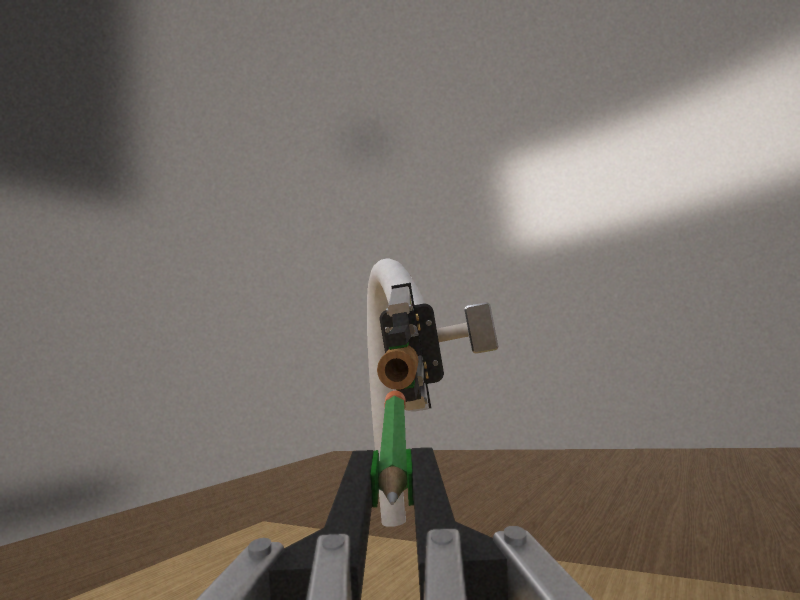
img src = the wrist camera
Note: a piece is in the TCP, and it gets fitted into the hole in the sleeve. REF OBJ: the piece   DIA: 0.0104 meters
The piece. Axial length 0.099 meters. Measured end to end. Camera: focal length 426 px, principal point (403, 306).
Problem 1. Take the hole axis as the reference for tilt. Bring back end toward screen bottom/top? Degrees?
Toward screen top, 4°
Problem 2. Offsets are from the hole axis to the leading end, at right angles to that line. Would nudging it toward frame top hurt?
No
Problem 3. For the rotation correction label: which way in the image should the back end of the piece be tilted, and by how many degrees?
Left, 4°
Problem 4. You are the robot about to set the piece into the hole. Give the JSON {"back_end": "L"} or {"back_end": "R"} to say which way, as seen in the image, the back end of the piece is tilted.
{"back_end": "R"}
